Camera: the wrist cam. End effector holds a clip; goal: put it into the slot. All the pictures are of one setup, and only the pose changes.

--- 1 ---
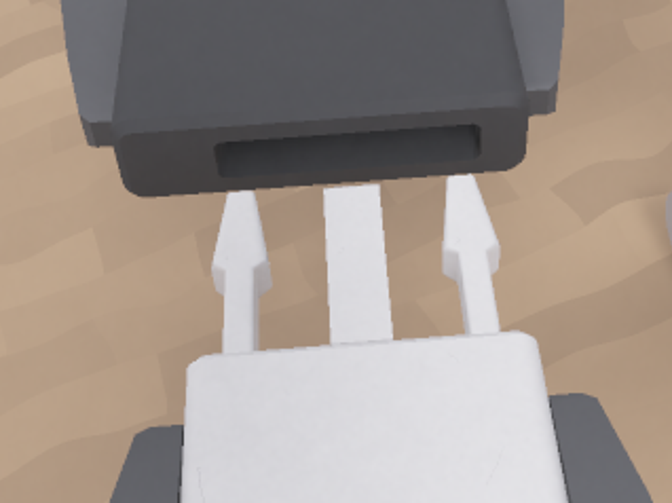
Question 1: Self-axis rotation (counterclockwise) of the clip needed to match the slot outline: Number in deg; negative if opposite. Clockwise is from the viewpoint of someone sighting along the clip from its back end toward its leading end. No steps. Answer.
0
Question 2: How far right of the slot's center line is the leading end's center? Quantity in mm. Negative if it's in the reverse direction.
0
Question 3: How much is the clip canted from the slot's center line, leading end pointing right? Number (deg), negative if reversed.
0
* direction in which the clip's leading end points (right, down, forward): [-0.07, -0.66, 0.75]

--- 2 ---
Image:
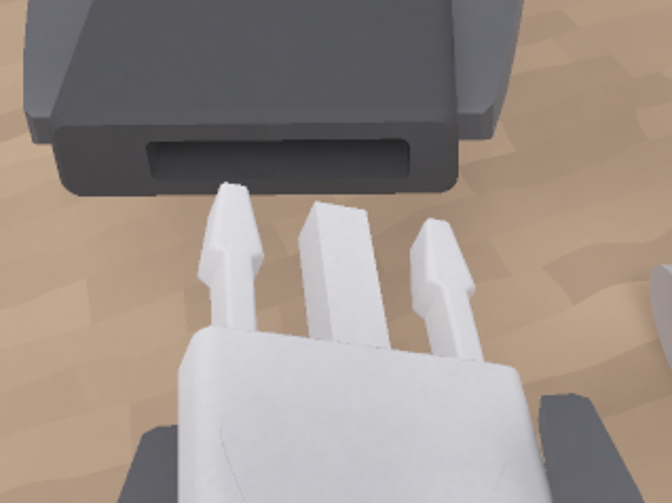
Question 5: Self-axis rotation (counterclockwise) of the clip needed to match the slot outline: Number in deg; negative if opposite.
23
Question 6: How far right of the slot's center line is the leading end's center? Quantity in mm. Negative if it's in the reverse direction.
7
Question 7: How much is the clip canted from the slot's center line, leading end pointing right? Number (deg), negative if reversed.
-9
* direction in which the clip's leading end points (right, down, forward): [-0.13, -0.57, 0.81]

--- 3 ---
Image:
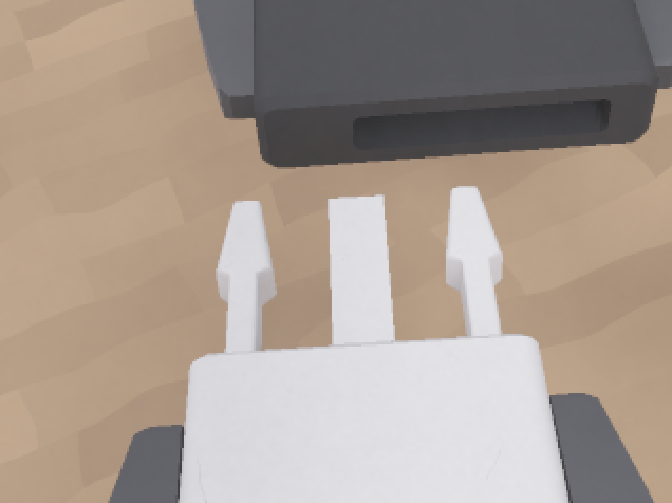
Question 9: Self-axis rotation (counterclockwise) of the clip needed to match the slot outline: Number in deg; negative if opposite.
0
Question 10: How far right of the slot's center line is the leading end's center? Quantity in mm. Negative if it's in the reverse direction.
-17
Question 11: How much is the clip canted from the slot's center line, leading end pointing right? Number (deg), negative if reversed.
0
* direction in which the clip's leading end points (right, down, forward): [-0.05, -0.61, 0.79]

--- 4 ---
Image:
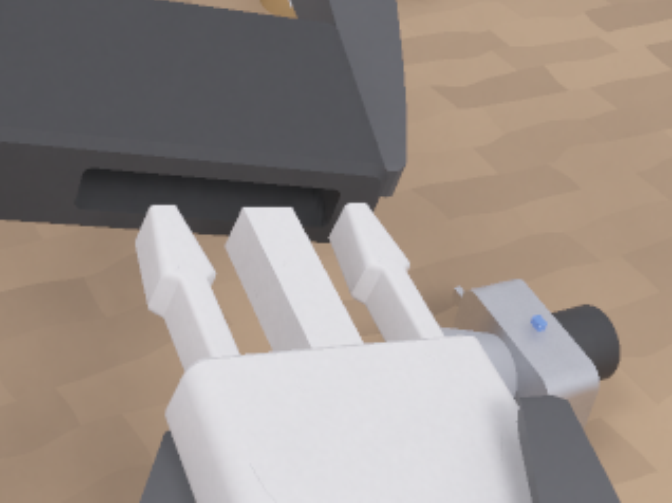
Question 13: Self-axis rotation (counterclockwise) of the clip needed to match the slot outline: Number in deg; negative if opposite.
6
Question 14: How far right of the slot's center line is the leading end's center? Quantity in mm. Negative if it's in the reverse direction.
5
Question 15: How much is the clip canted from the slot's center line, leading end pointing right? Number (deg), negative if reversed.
-12
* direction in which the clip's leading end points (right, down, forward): [-0.42, -0.58, 0.70]
